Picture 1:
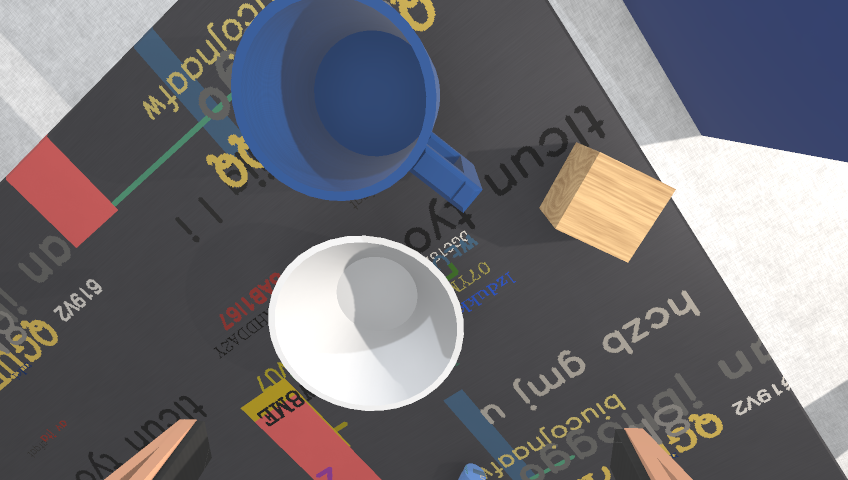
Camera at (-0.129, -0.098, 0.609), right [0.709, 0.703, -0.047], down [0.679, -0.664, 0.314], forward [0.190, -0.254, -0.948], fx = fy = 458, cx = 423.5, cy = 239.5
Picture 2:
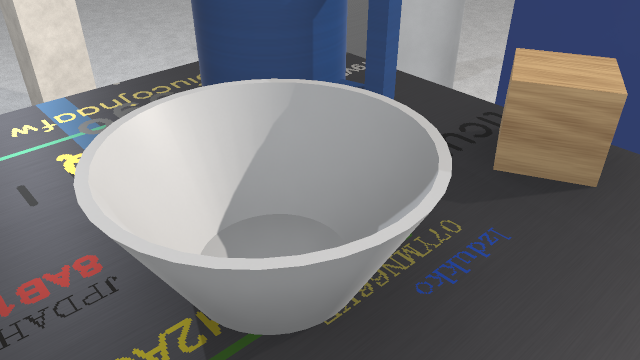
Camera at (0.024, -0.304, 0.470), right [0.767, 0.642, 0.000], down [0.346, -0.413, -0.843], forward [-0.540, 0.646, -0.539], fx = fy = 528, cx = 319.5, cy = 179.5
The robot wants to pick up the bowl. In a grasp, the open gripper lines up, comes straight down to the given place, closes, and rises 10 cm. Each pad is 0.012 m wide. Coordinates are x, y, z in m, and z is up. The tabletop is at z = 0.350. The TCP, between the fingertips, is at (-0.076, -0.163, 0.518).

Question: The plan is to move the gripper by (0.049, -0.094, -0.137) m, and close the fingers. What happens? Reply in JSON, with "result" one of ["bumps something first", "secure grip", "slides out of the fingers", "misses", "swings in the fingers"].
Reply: {"result": "misses"}

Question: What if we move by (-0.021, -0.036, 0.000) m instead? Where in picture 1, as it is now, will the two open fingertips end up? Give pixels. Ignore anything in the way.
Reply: (66, 466) and (445, 475)

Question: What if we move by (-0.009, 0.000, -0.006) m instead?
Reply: (193, 400) and (580, 407)

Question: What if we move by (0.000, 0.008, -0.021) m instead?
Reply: (260, 371) and (608, 376)
